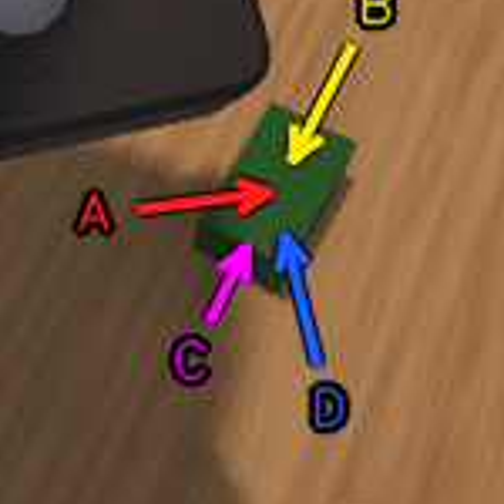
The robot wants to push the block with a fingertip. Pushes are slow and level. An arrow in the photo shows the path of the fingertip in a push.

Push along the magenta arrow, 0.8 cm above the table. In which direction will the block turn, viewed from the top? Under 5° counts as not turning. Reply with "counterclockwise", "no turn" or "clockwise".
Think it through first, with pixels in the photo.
The push goes from (210, 319) to (246, 248).
In the photo, it goes mostly up.
The center of mass is at (274, 195).
The push's line passes through the center of mass.
Pushing up, through the center of mass, slides it with almost no turn.
Answer: no turn
